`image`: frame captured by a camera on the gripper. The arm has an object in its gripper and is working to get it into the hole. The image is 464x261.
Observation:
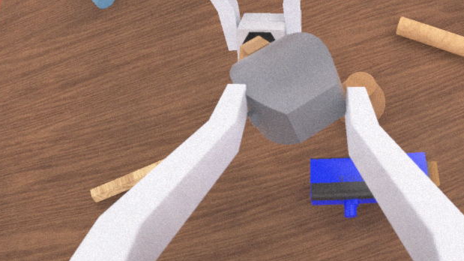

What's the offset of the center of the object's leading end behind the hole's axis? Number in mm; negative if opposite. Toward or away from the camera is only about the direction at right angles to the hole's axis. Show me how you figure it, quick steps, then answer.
Tip at (255, 55), hole at (260, 48)
Gap along the axis ≈ 14.5 mm
Pushed straight in, it lands at (259, 42)
Its miss has a component of 6.0 px toward the viewer
Scale that way ≈ 1.79 px/mm
Offset = 6.0 / 1.79 = 3.4 mm
Answer: -3.4

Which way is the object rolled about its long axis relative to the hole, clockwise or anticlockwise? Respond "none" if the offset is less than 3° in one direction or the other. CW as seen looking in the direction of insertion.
anticlockwise

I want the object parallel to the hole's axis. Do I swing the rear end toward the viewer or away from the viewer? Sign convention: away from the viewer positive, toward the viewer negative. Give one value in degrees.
14

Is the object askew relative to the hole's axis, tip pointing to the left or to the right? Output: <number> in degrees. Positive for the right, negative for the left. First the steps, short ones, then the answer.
Tip at (255, 55)
50 mm back along its center line: (301, 98)
If it were straight, that would be at (238, 115)
The difference has a component of 56.2 px to the right
At about 2.72 px/mm, that's 56.2 / 2.72 = 20.7 mm
Its rear end leans asin(20.7 / 50) = 24° that way, so its tip points to the left
Answer: -24

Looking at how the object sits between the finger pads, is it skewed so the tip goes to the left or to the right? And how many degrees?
left, 27°
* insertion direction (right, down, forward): [0.02, -0.44, 0.90]
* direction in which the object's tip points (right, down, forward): [-0.44, -0.31, 0.84]
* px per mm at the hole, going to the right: 2.0
